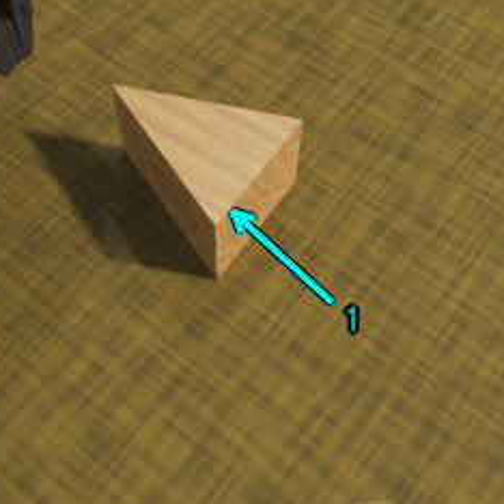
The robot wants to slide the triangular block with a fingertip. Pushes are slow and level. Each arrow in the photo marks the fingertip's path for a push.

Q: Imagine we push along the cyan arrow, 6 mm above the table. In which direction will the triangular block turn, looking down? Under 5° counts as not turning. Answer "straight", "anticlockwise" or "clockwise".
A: straight
